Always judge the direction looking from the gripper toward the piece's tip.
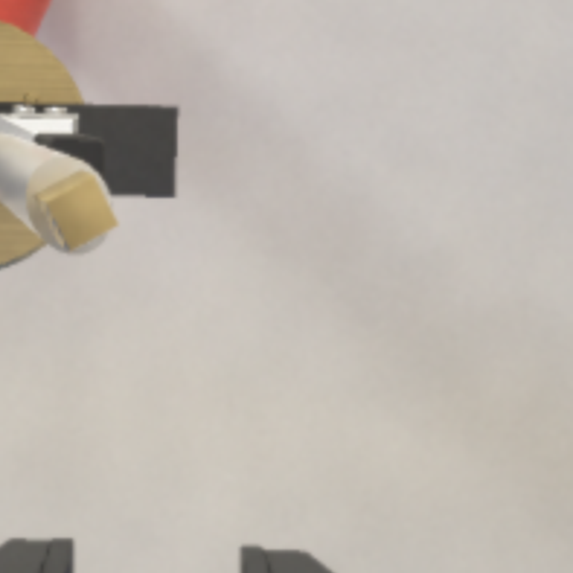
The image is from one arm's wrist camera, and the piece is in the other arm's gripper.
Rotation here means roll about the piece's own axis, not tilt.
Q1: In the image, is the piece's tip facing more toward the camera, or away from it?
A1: Toward

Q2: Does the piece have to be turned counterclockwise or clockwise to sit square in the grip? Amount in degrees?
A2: Counterclockwise, 28°

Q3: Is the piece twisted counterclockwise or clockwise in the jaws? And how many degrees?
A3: Clockwise, 28°
